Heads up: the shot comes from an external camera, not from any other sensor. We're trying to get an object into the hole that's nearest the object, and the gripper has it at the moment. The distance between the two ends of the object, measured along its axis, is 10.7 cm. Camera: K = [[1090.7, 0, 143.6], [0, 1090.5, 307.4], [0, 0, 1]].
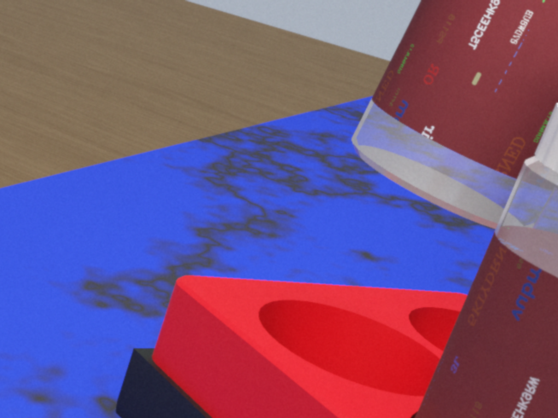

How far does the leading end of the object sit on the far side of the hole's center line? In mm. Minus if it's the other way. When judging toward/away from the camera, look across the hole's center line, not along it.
12
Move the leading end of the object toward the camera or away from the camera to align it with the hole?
toward
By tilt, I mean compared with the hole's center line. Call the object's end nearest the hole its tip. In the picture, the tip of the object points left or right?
left
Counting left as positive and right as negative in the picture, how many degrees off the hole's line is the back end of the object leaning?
-7°
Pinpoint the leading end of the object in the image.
x=439, y=187
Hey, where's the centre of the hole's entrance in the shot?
x=355, y=344
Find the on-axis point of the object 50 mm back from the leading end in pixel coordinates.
x=531, y=18
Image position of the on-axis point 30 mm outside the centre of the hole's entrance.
x=393, y=248
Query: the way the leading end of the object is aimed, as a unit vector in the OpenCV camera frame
[-0.39, 0.85, 0.37]
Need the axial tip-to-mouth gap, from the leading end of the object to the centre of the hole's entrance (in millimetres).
48 mm
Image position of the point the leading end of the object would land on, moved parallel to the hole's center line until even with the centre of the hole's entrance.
x=378, y=339
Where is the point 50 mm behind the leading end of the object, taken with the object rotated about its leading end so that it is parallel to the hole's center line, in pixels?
x=510, y=10
